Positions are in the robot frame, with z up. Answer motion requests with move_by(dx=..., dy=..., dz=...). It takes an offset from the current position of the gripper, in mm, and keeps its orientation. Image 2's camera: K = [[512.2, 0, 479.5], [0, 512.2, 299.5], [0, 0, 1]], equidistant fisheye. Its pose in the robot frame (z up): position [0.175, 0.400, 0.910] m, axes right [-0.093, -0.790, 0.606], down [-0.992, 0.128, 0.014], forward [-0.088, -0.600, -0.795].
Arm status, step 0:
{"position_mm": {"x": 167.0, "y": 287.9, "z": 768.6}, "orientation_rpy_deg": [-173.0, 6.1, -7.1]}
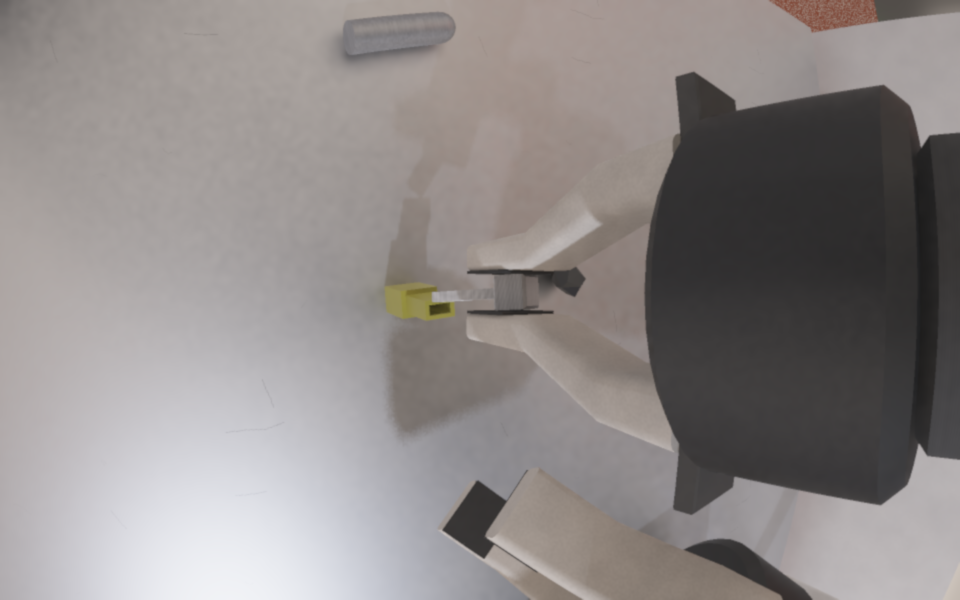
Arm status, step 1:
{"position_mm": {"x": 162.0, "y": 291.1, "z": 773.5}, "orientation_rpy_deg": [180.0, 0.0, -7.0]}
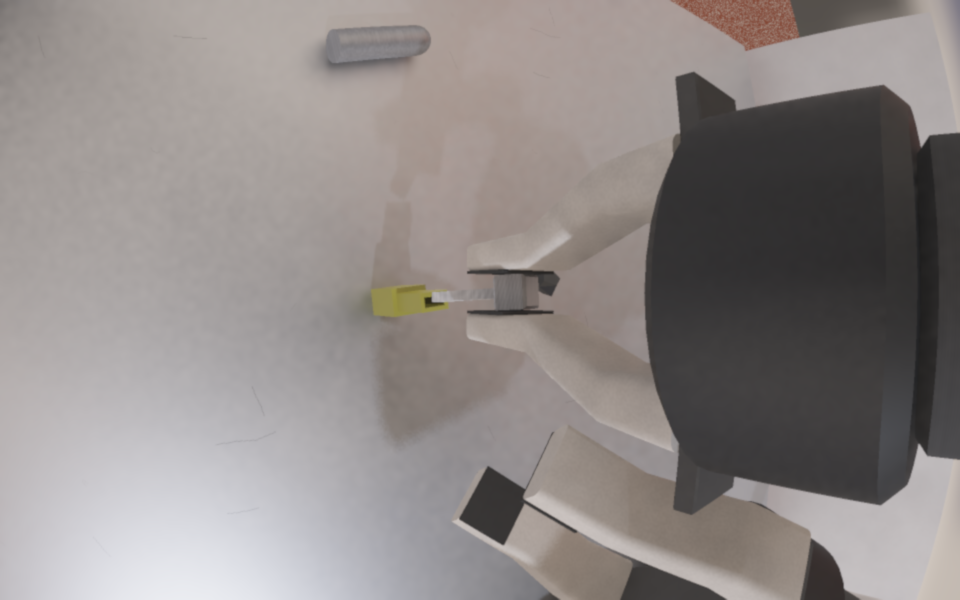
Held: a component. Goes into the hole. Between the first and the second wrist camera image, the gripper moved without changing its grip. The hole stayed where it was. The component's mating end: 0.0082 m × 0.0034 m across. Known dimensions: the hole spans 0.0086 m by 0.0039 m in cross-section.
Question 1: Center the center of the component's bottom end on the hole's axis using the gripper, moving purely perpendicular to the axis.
move_by(dx=-1.8, dy=-1.8, dz=0.0)
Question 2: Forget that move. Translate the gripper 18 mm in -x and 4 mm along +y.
move_by(dx=-18.0, dy=4.0, dz=0.0)
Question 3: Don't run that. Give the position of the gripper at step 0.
{"x": 167.0, "y": 287.9, "z": 768.6}
